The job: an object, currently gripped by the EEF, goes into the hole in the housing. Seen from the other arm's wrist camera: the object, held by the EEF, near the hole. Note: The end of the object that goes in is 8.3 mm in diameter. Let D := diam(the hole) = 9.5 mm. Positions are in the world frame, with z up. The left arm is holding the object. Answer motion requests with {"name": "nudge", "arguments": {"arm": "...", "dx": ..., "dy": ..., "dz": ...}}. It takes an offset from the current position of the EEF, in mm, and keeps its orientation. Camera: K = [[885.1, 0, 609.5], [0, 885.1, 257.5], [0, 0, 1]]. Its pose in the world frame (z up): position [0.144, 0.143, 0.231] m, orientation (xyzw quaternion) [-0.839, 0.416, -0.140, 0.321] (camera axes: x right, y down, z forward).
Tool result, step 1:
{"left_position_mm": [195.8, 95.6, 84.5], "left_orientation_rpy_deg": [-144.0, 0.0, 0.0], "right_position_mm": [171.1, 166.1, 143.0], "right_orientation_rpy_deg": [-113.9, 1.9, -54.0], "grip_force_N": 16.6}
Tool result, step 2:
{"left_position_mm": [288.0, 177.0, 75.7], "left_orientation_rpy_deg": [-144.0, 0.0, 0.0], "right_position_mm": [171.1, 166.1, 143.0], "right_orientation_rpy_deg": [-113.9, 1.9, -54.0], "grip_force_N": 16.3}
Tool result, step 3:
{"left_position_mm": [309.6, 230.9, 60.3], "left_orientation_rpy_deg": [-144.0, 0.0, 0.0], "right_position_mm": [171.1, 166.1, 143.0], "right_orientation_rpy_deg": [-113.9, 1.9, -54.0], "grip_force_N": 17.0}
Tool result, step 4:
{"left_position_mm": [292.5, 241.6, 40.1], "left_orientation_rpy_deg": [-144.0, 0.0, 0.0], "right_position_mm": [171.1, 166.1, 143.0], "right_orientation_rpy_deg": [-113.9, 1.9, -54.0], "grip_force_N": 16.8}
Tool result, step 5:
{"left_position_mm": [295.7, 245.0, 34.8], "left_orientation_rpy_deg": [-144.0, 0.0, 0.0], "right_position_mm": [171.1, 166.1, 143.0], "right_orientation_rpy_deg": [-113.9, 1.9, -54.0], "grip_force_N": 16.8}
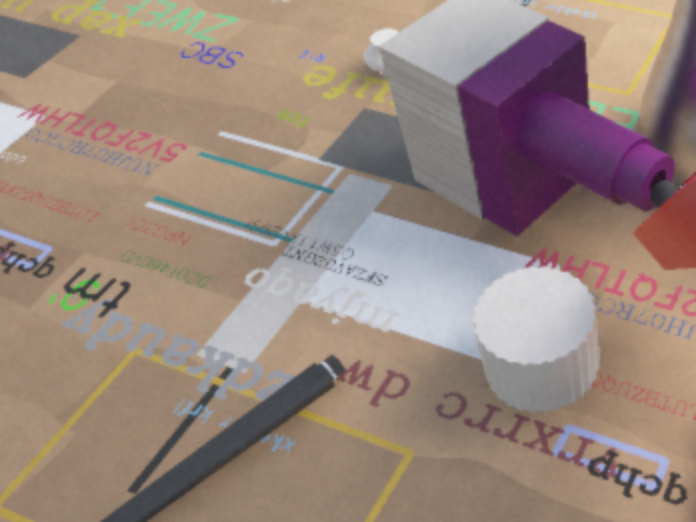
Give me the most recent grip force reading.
16.8 N
